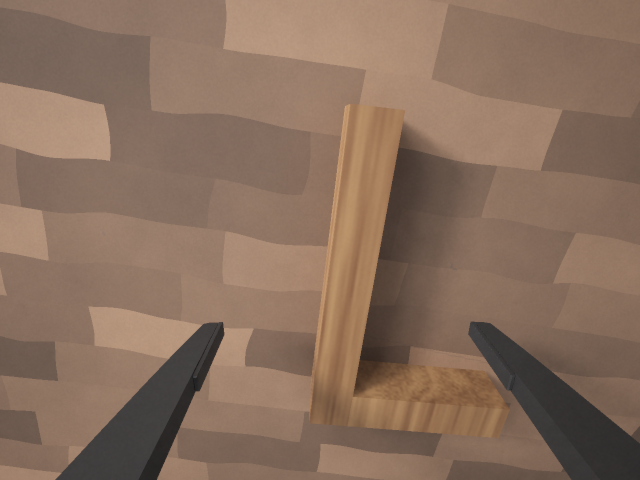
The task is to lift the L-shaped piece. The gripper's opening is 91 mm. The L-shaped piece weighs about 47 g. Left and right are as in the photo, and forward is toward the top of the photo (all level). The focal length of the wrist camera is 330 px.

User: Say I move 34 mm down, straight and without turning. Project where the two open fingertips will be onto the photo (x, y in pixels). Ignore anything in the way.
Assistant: (243, 284) and (437, 284)

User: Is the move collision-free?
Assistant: No.
